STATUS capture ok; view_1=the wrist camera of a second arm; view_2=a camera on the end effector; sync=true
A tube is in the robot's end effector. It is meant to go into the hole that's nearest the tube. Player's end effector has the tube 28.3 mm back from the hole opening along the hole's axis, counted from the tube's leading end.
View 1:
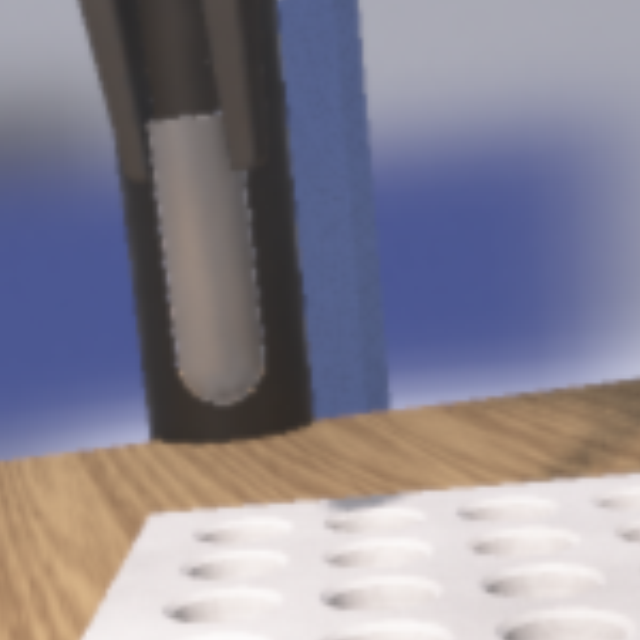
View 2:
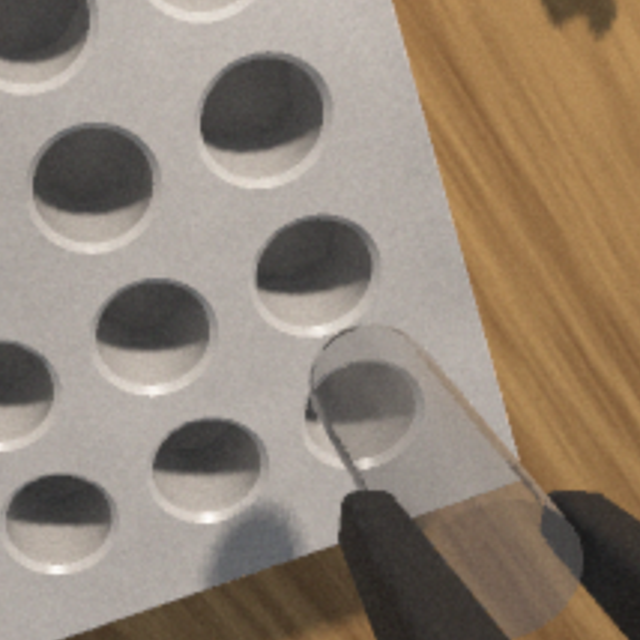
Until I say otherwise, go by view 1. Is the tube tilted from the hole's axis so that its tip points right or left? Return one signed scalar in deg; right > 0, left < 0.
1
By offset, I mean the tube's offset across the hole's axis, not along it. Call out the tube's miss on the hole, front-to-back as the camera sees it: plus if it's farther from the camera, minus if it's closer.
-2 mm
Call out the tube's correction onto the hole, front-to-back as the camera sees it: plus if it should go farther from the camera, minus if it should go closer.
+2 mm
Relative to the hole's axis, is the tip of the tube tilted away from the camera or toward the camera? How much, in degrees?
3° away
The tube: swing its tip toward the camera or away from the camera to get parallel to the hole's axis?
Toward
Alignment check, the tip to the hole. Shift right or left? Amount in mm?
2 mm left
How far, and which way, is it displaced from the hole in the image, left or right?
2 mm right
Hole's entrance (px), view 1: (233, 564)
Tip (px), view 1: (226, 401)
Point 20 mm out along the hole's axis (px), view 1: (221, 449)
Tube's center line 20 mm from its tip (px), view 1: (211, 281)
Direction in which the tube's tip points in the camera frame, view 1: [0.12, 0.96, 0.27]
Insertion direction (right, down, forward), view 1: [0.10, 0.97, 0.22]
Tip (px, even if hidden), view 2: (356, 361)
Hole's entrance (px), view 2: (315, 277)
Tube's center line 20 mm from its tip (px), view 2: (406, 436)
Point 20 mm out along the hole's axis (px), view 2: (354, 337)
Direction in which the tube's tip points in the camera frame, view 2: [-0.02, -0.37, 0.93]
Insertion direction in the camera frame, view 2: [-0.03, -0.42, 0.91]
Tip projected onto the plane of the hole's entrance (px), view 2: (301, 272)
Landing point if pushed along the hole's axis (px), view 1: (242, 565)
